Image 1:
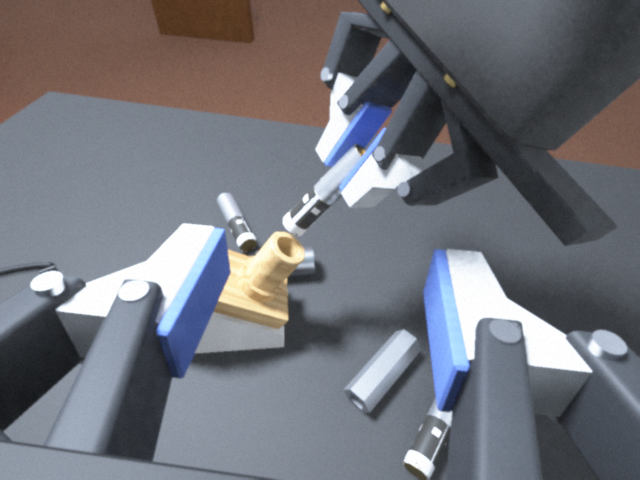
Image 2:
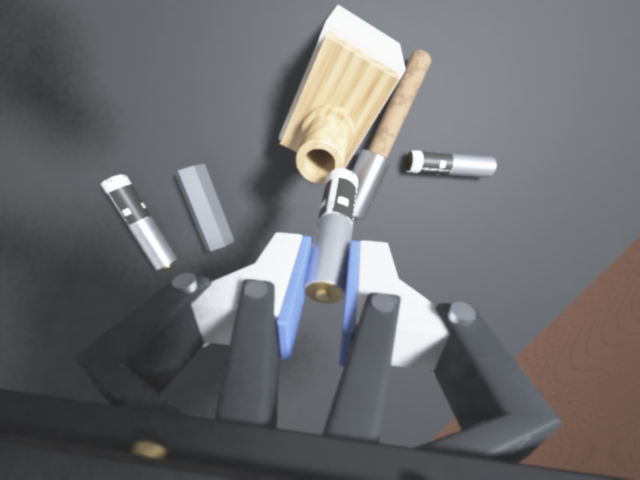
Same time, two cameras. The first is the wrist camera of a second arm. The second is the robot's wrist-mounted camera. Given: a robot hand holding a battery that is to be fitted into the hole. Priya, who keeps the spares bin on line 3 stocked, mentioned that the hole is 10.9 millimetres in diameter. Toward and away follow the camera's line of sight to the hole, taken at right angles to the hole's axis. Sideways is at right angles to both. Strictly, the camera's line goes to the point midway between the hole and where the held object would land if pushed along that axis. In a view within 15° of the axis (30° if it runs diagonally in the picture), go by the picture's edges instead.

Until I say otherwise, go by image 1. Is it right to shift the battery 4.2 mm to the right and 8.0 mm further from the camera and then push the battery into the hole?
No. That move goes the wrong way. Tilt the battery's tail end 4° to the left and 5° nearer to the camera, pivoting on its leading end. Move the battery 4.2 mm to the right and 8.0 mm nearer to the camera. Then slide it straight in.
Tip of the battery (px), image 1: (292, 226)
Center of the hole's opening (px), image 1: (288, 246)
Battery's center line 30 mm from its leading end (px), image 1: (339, 179)
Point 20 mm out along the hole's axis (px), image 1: (315, 215)
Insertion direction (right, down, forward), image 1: [-0.56, 0.60, 0.58]
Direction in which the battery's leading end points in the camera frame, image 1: [-0.64, 0.58, 0.50]
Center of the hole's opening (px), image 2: (319, 163)
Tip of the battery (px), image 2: (342, 180)
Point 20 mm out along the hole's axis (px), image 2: (310, 197)
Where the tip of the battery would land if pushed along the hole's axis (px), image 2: (342, 175)
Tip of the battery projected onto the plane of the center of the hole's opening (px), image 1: (288, 231)
